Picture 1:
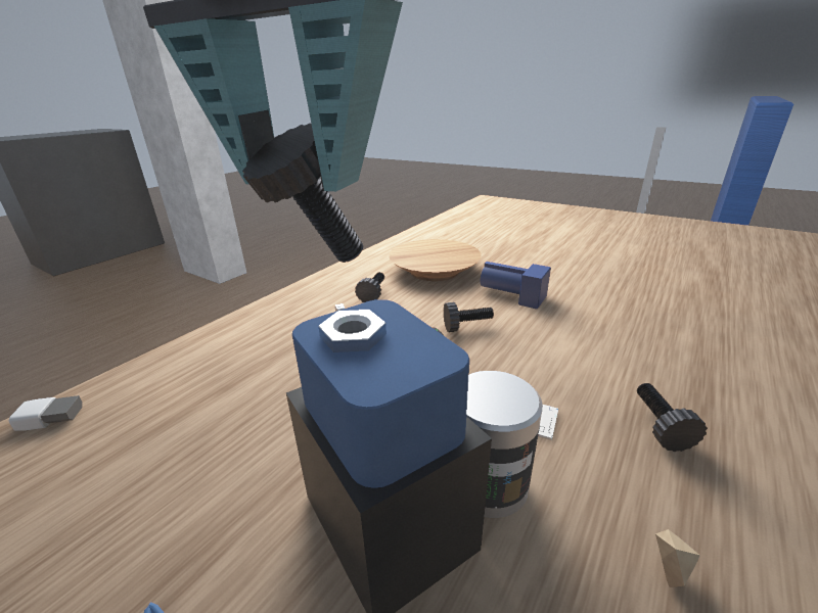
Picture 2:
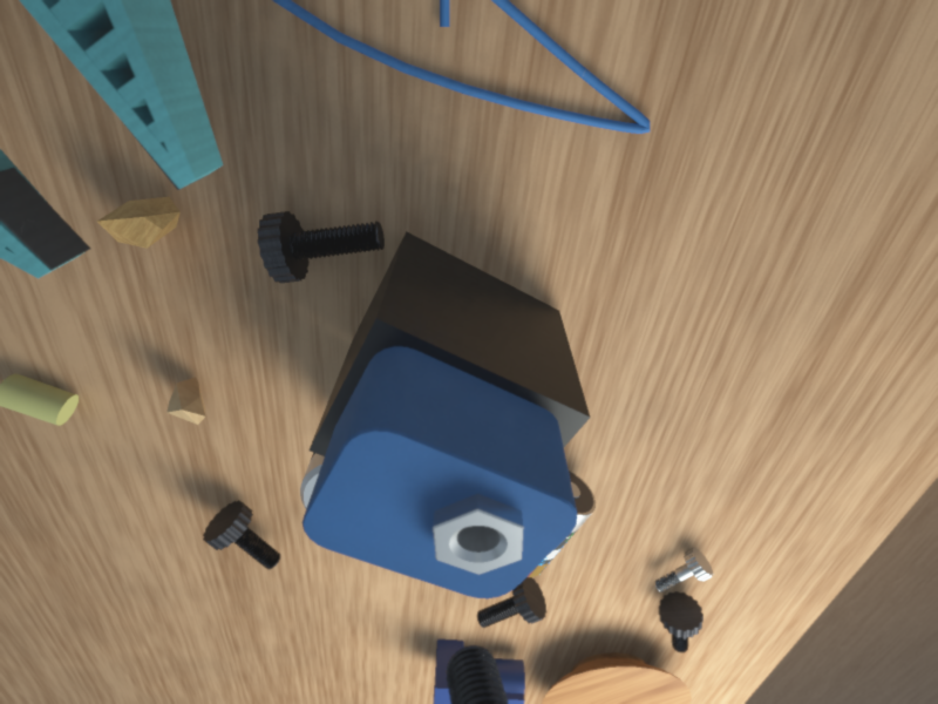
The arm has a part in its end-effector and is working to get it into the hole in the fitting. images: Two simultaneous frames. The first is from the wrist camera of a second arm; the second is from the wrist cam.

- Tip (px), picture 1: (350, 252)
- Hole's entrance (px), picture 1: (352, 323)
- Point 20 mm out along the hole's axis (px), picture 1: (347, 281)
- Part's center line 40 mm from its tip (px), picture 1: (291, 165)
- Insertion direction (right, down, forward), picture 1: [0.03, 0.88, 0.47]
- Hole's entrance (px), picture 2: (478, 544)
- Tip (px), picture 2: (470, 668)
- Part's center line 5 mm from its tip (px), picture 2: (474, 683)
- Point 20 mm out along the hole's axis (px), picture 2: (478, 613)
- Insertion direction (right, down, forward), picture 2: [0.01, -0.54, 0.84]
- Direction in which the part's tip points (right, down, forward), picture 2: [-0.16, -0.09, 0.98]
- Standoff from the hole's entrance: 32.2 mm
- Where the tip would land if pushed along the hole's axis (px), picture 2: (472, 547)
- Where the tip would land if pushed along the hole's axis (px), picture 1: (357, 323)
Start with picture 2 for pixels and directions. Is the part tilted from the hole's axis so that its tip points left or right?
Left
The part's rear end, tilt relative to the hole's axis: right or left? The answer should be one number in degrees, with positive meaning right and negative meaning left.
10
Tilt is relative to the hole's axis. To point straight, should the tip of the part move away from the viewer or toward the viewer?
toward
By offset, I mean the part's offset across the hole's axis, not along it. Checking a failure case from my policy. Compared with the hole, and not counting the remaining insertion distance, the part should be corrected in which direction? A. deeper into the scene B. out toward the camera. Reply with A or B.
B
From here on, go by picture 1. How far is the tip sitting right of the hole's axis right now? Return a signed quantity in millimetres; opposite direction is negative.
2.2
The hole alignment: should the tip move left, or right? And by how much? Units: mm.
Left, 2.2 mm
